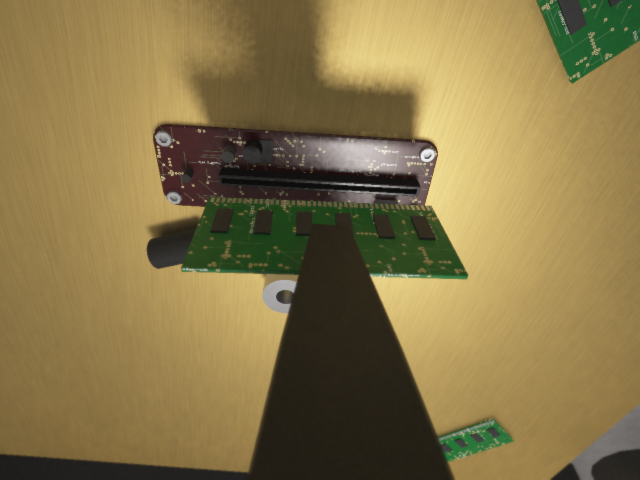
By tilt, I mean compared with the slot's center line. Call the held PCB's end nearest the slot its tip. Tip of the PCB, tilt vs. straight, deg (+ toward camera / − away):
-2°
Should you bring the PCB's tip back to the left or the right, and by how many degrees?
The right, 2°
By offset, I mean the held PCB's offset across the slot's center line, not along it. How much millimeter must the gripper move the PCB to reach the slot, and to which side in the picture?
1 mm to the left
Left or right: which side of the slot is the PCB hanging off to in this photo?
right
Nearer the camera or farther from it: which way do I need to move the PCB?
Farther from it.
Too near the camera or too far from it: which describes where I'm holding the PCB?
Too near the camera.
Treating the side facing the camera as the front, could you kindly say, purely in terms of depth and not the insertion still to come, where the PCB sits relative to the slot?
In front of it
